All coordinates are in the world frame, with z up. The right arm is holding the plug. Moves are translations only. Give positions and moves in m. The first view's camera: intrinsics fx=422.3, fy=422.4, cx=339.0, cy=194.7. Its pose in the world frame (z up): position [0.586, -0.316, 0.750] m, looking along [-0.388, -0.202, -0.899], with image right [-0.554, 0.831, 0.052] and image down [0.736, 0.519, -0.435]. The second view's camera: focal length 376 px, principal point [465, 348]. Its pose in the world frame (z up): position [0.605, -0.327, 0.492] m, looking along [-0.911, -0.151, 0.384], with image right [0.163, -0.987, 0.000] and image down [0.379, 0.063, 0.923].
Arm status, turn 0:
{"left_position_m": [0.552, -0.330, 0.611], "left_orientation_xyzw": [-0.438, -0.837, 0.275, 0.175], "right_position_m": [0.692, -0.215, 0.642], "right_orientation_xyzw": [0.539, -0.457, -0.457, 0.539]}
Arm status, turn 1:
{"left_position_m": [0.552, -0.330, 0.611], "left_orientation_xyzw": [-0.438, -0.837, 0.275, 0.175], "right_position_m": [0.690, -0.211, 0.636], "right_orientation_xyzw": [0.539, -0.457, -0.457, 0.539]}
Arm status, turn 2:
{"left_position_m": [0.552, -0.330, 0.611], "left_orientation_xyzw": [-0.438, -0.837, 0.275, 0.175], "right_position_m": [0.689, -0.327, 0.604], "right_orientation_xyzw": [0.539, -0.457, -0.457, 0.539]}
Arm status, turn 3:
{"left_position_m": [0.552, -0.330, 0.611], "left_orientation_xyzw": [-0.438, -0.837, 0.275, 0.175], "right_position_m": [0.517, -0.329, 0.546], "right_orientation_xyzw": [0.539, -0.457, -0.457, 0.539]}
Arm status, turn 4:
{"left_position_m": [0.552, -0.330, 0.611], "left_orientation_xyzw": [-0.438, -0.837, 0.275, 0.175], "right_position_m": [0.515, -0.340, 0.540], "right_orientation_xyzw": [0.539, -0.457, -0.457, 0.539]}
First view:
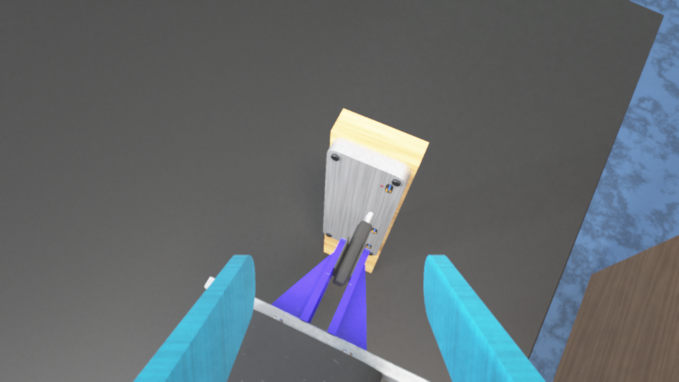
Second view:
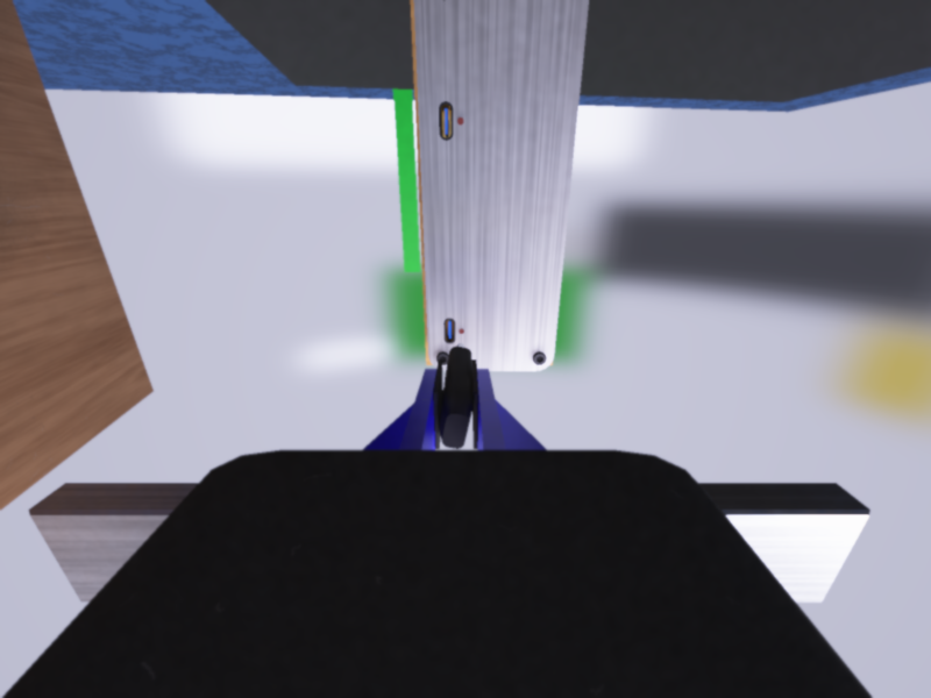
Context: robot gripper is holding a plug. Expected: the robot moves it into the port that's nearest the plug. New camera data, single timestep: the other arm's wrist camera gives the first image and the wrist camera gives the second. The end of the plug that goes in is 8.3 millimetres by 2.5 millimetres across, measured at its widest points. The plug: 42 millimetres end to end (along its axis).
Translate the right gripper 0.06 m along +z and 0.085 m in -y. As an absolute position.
[0.515, -0.425, 0.600]
